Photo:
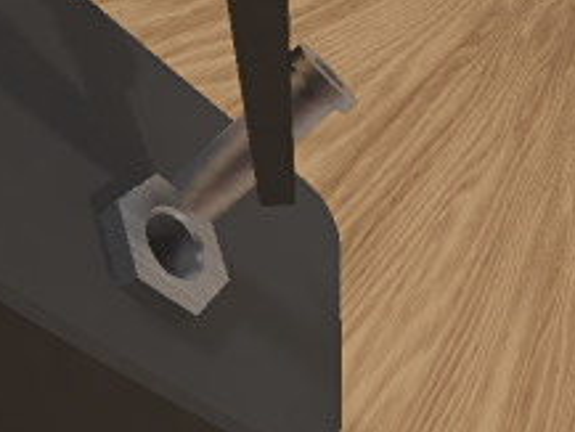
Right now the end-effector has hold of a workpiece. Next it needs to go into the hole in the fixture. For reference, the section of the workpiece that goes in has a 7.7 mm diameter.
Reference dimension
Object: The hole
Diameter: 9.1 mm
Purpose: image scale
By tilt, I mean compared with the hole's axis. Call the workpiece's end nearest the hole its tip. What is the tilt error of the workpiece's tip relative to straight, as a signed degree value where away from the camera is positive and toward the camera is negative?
-15°

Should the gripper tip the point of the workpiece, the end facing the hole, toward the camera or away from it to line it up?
Away from it

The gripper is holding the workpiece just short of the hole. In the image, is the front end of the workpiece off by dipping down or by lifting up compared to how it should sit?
down

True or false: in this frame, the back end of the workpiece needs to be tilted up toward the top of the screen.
False

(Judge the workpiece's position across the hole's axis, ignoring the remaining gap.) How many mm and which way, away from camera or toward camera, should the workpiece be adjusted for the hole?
4 mm toward the camera.

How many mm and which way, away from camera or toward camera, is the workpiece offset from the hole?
4 mm away from the camera.

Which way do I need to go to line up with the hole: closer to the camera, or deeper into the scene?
Closer to the camera.

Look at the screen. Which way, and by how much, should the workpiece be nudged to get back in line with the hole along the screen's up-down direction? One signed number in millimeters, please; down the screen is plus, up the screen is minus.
+4 mm

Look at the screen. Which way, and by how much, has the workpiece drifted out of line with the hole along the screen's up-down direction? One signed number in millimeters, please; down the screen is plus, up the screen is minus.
-4 mm

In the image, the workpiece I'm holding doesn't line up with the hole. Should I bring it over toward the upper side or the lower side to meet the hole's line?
lower
